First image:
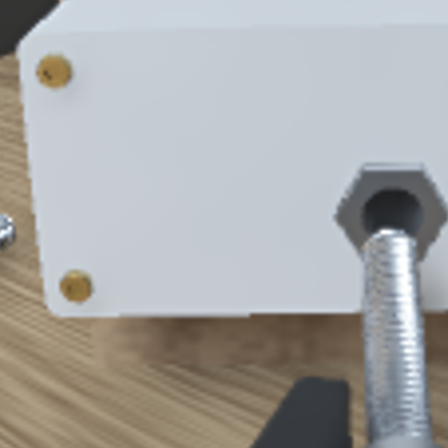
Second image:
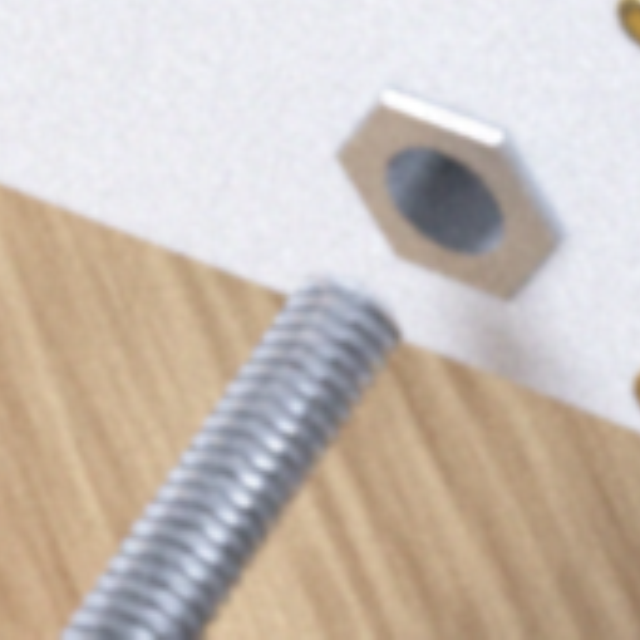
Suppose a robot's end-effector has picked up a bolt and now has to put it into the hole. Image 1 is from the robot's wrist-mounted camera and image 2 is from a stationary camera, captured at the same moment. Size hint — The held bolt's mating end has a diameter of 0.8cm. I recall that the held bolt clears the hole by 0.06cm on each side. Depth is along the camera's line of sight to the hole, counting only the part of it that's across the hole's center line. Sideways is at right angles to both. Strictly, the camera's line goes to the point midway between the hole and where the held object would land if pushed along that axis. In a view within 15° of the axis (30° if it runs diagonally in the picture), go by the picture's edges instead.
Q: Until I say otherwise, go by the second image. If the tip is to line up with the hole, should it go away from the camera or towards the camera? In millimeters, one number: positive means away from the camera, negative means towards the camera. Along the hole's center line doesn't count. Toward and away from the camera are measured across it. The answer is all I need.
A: -1.6
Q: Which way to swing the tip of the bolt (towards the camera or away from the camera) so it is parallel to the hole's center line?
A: away
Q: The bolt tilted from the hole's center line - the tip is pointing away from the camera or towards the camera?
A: towards
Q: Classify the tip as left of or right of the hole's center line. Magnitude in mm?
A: left, 0.1 mm
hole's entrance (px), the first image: (392, 216)
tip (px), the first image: (389, 251)
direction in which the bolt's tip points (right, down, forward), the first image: [-0.07, -0.58, 0.81]
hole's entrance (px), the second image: (444, 201)
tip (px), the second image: (355, 306)
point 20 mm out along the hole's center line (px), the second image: (282, 398)
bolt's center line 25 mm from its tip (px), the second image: (150, 610)
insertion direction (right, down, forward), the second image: [0.44, -0.54, 0.72]
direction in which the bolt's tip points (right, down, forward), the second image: [0.45, -0.69, 0.57]
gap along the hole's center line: 9.8 mm
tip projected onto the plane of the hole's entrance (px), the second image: (434, 211)
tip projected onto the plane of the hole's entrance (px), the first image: (386, 225)
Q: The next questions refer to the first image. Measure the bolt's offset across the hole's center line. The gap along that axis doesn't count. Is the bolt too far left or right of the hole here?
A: left
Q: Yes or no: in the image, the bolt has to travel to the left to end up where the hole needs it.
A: No
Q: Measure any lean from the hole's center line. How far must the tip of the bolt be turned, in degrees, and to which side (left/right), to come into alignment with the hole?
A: 2 degrees, left
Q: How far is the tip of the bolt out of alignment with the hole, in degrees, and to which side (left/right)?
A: 2 degrees, right
